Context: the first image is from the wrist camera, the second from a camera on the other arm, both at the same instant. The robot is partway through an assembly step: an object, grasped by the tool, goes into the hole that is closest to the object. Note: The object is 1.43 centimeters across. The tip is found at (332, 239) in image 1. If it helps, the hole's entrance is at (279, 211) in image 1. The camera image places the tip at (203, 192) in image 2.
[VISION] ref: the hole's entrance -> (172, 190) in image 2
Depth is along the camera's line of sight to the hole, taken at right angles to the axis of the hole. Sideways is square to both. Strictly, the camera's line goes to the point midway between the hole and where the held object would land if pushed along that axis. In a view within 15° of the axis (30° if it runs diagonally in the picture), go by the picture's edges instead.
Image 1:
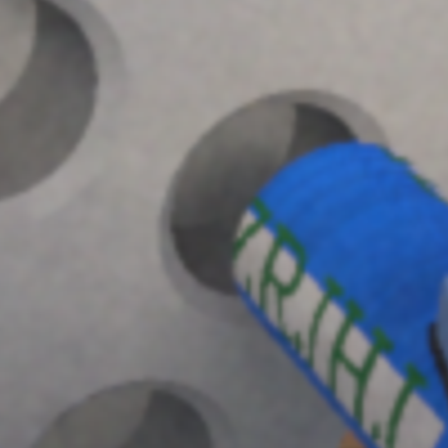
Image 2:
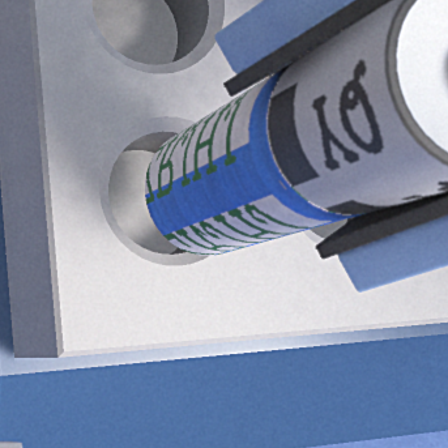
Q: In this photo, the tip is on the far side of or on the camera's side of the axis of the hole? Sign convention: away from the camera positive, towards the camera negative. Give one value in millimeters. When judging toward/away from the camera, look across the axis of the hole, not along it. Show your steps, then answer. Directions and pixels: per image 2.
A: Image 2: tip at (203, 192), hole at (172, 190)
Image 1: tip at (332, 239), hole at (279, 211)
Let g be the gap along the axis, d the offset away from image 2's camera, and s the offset downward in image 2
s ≈ 1.7 mm
In image 2 it looks 3.1 mm out along the axis: 0.35 g + 0.94 d - 0.02 s = 3.1
In image 1 it looks 3.8 mm out along the axis: 0.6 g - 0.61 d - 0.52 s = 3.8
Solving: g = 8.1 mm, d = 0.3 mm
Final answer: 0.3

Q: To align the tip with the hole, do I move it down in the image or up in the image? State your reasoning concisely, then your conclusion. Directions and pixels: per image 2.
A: Tip at (203, 192), hole at (172, 190)
Gap along the axis ≈ 8.1 mm
Pushed straight in, it lands at (180, 202)
Its miss has a component of 14.4 px down in the image
Scale that way ≈ 8.4 px/mm
Offset = 14.4 / 8.4 = 1.7 mm
Final answer: up

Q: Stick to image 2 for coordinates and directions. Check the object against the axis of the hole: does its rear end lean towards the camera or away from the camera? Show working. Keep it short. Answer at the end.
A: If it were straight, the object would be seen about 22° from end-on
It's seen about 24° from end-on
Its rear end leans 24 - 22 = 2° away from the camera, so its tip points towards the camera
Final answer: away

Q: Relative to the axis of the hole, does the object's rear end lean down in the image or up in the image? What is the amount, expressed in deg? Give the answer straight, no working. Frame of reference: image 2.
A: 0°

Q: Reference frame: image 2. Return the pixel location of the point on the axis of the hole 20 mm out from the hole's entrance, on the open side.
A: (235, 160)

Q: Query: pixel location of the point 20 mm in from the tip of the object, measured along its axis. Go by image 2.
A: (283, 157)

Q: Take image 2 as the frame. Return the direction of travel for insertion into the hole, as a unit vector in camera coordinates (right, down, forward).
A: [-0.26, 0.09, 0.96]

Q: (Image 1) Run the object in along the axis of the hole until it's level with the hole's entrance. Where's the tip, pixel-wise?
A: (279, 188)

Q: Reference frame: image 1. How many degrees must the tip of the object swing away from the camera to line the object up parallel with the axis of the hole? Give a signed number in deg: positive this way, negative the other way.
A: -1
